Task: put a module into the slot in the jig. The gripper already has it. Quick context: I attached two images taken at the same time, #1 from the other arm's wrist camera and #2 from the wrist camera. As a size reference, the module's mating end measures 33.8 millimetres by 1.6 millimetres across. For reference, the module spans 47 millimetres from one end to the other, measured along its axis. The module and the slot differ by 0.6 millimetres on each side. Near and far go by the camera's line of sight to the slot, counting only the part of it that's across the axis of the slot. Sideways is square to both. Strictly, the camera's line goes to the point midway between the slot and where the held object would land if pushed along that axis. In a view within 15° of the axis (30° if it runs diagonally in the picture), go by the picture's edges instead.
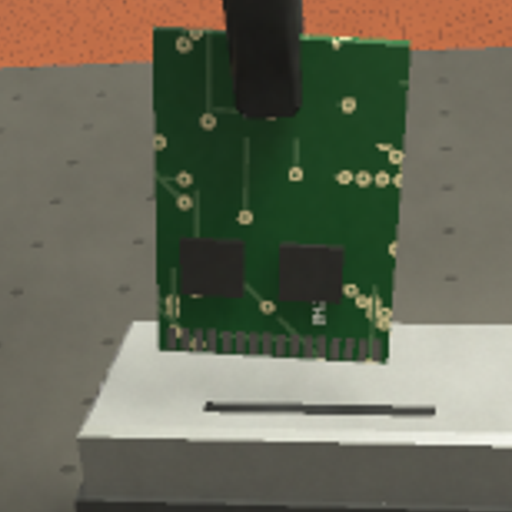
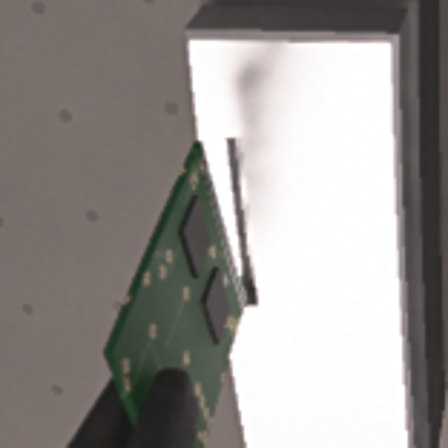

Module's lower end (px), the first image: (273, 355)
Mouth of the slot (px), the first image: (318, 409)
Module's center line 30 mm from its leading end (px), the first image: (278, 162)
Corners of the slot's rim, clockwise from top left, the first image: (206, 402), (436, 406), (434, 416), (202, 412)
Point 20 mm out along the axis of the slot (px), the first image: (310, 288)
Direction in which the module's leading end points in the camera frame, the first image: [-0.04, 0.81, 0.59]
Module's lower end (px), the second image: (222, 224)
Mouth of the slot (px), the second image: (242, 225)
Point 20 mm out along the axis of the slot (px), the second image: (212, 293)
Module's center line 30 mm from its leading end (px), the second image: (175, 352)
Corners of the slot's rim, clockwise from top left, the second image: (223, 135), (240, 136), (260, 307), (245, 306)
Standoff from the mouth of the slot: 9.3 mm
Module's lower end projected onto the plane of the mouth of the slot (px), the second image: (236, 194)
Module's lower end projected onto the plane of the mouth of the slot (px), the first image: (277, 410)
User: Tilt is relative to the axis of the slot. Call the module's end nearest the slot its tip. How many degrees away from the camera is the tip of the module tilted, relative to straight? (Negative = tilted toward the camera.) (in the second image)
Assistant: -5°
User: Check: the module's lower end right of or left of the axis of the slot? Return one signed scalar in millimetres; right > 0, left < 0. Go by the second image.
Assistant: -3.2
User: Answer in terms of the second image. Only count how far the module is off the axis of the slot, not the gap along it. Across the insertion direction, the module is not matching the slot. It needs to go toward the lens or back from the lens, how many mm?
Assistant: Back from the lens, 5.3 mm.
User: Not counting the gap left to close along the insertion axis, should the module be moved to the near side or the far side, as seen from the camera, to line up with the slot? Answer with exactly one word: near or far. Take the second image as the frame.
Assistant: far
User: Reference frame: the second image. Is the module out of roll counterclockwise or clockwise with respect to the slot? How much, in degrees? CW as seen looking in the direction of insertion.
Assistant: Counterclockwise, 5°
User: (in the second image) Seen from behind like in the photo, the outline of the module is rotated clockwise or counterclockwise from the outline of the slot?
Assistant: counterclockwise
